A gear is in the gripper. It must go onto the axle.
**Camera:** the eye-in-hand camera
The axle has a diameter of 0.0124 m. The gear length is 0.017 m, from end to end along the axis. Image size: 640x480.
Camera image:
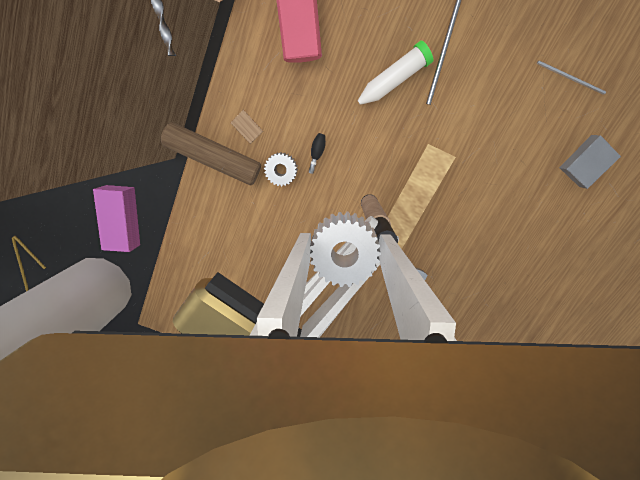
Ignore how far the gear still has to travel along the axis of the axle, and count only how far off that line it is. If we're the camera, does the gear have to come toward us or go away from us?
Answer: away from us

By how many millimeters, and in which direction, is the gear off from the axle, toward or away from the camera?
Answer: 9.2 mm toward the camera

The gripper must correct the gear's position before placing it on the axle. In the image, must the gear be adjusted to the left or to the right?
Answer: To the right

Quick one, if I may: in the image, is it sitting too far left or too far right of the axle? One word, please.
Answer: left

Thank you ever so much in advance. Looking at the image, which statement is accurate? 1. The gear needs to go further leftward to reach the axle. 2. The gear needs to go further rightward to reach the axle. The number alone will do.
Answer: 2
